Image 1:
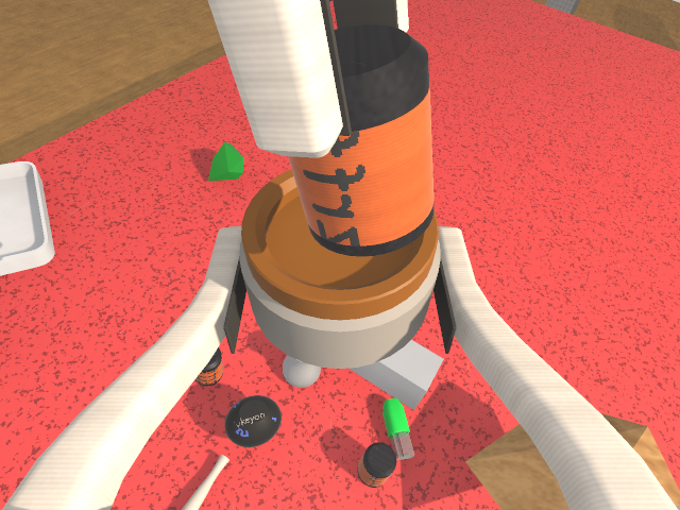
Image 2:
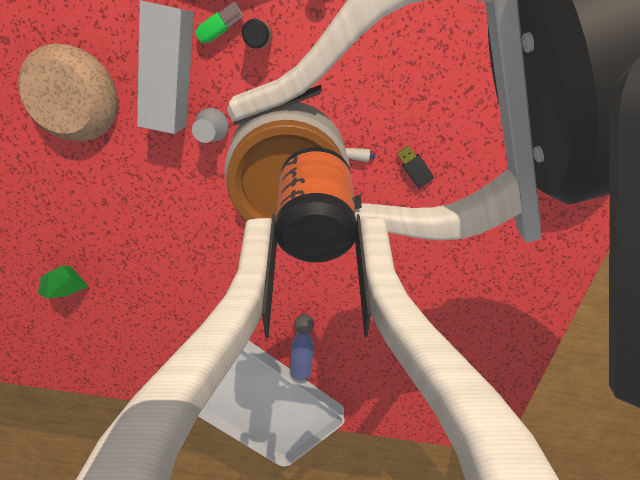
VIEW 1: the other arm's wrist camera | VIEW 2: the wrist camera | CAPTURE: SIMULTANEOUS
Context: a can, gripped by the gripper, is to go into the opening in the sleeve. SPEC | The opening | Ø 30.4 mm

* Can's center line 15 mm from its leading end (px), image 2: [315, 206]
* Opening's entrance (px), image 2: [287, 184]
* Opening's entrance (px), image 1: [339, 220]
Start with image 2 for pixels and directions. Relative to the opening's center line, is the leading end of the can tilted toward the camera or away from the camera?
Toward
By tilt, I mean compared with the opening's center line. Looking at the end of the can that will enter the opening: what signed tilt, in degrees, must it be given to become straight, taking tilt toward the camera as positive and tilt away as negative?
-11.4°
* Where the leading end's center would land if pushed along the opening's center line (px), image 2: [314, 158]
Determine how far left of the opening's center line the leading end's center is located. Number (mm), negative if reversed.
-8.8
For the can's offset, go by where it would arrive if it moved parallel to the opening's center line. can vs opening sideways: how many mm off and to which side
8.8 mm, right
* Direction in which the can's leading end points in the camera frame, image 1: [0.17, 0.71, 0.69]
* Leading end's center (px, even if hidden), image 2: [315, 173]
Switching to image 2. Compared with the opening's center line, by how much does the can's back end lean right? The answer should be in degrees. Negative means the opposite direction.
-2.7
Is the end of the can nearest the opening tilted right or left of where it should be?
right
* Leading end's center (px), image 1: [371, 221]
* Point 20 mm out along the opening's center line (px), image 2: [287, 214]
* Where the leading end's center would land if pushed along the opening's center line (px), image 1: [368, 264]
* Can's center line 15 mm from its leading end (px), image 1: [358, 141]
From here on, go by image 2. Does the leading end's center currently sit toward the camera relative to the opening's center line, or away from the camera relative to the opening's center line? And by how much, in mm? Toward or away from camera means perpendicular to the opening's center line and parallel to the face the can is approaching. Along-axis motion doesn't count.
8.6 mm toward
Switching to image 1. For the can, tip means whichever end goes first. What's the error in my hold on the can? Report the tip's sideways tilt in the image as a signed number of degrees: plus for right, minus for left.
10.1°
